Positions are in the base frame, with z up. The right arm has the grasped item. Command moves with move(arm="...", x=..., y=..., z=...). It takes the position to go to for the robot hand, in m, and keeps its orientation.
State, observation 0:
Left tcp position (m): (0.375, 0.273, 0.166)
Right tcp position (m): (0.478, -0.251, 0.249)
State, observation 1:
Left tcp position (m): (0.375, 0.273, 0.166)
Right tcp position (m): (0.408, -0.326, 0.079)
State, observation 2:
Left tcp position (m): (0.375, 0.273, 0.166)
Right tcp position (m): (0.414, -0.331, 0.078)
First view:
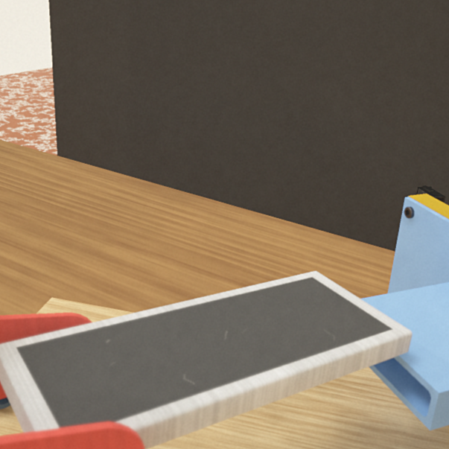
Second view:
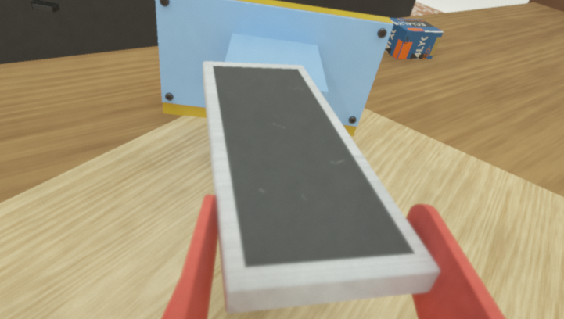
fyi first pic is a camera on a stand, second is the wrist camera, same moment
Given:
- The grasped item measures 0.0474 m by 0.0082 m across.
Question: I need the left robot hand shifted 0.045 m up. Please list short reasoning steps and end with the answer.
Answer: Now at (0.375, 0.273, 0.166)
Move by (0.000, 0.000, 0.045)
x: 0.375 + 0.000 = 0.375
y: 0.273 + 0.000 = 0.273
z: 0.166 + 0.045 = 0.211
=> move(arm="left", x=0.375, y=0.273, z=0.211)
